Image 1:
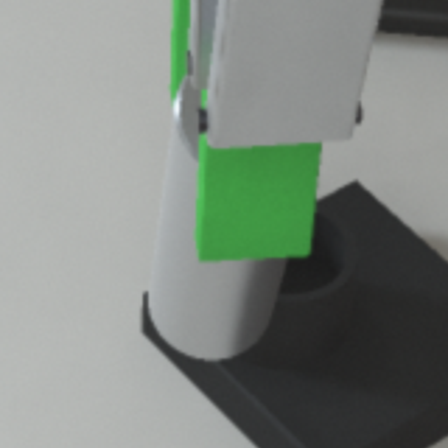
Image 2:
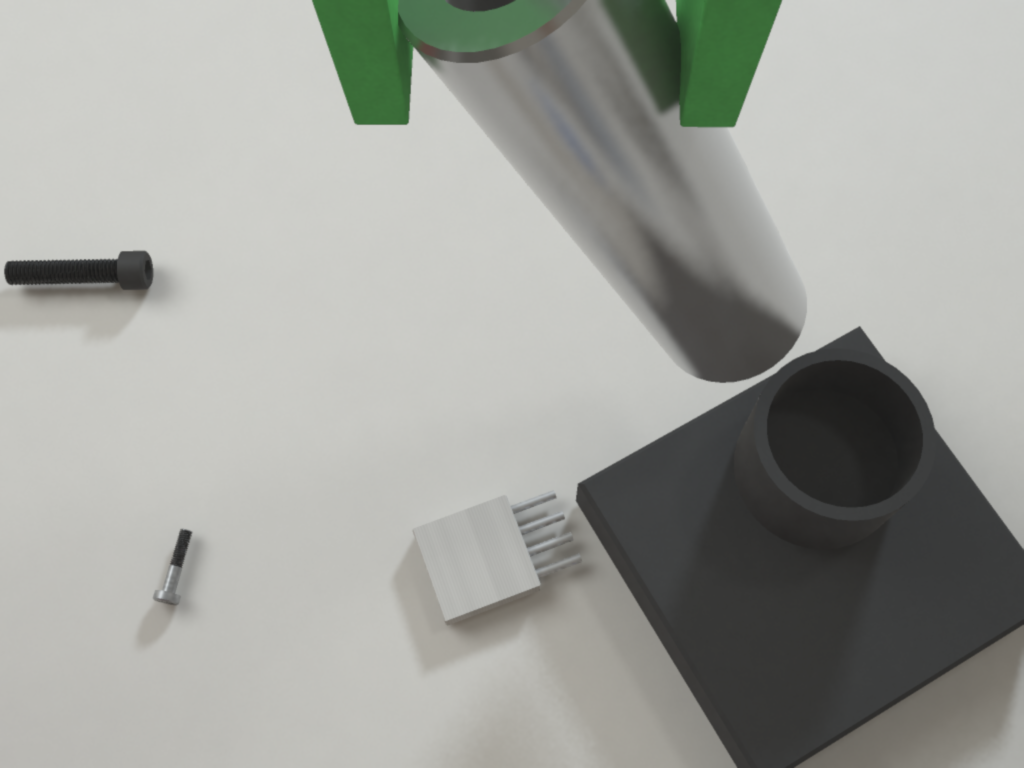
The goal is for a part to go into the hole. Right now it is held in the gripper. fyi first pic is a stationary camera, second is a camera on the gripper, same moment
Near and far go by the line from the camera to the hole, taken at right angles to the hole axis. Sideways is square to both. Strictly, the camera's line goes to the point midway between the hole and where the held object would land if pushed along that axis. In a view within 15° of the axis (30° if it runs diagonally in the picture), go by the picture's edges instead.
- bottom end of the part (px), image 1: (210, 300)
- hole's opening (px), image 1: (286, 249)
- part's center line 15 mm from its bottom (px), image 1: (215, 277)
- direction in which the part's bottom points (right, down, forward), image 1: [-0.06, 0.29, 0.95]
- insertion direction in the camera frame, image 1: [-0.04, 0.64, 0.77]
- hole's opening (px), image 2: (844, 432)
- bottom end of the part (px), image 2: (730, 311)
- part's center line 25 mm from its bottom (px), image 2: (694, 255)
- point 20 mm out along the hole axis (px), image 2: (872, 396)
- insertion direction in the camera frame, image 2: [0.02, 0.35, 0.94]
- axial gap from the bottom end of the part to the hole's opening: 7.5 mm
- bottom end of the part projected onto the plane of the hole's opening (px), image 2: (725, 327)
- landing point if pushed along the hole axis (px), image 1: (209, 321)
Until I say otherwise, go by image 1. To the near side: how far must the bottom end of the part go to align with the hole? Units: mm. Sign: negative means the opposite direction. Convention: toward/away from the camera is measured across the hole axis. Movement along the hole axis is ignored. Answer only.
-25.6
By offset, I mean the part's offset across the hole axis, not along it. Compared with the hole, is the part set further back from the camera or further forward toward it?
Further forward
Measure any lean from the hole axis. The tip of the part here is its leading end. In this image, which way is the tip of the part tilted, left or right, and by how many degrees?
Left, 3 degrees
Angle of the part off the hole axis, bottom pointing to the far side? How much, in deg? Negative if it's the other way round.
23
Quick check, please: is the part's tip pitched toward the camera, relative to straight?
No
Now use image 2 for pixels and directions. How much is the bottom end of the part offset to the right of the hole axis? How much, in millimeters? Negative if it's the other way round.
-29.7
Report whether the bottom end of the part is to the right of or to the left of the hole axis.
left
